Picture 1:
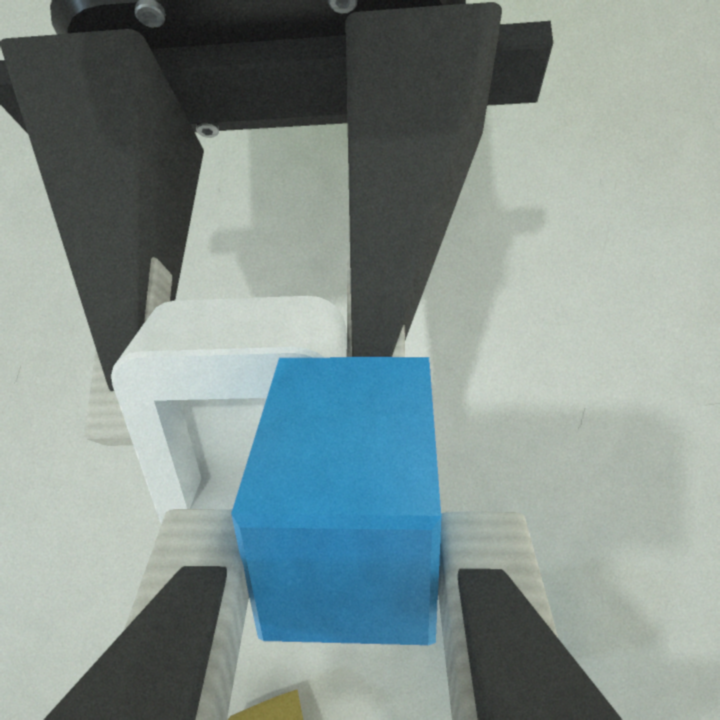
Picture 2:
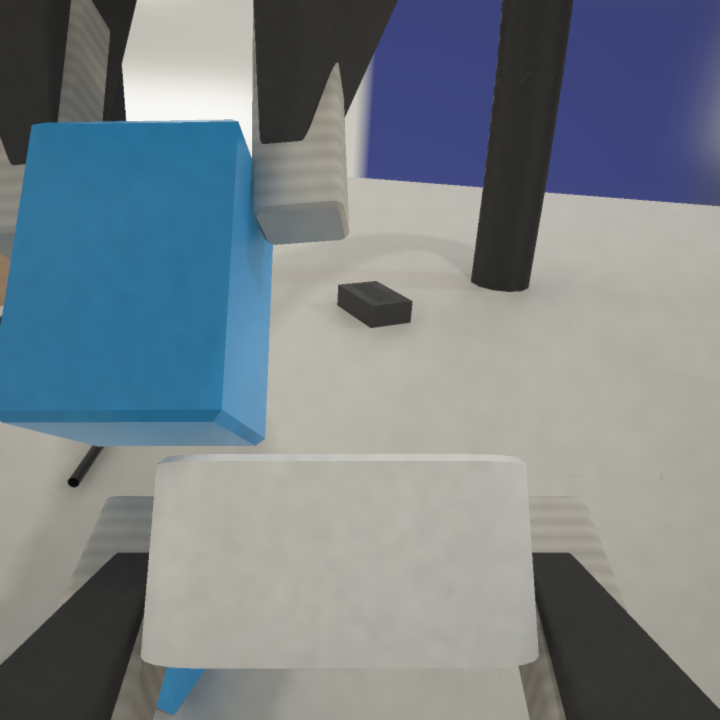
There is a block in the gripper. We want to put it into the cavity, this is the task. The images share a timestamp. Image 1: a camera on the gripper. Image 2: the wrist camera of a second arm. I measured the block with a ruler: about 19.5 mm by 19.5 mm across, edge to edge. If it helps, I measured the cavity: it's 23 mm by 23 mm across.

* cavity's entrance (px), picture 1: (244, 458)
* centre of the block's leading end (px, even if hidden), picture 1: (357, 412)
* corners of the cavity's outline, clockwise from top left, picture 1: (153, 400), (310, 396), (326, 511), (188, 512)
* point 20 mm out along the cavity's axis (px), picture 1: (211, 565)
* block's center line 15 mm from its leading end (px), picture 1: (349, 490)
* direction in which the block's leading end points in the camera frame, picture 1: [0.05, -0.54, 0.84]
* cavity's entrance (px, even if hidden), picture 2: (338, 470)
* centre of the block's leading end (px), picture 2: (146, 435)
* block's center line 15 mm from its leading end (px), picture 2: (159, 290)
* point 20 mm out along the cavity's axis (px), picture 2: (340, 302)
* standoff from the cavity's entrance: 3 mm
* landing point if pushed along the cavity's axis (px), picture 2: (144, 462)
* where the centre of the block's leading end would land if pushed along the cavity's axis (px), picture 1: (358, 401)
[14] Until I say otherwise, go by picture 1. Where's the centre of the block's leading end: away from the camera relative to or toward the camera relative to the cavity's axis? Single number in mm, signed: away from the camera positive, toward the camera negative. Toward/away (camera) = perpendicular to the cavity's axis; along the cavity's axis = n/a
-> -15
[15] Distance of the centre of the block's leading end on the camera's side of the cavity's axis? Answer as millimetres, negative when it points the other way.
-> 15
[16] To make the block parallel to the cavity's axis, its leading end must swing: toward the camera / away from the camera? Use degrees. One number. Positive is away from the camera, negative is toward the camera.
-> 0
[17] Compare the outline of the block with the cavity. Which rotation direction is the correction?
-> Counterclockwise
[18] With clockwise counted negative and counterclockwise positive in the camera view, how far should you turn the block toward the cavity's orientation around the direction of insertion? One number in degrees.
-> +2°
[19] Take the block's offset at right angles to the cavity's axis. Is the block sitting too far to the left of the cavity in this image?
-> No
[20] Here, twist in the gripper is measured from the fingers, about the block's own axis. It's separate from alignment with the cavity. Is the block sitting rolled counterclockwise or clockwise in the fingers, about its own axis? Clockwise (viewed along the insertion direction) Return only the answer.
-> counterclockwise
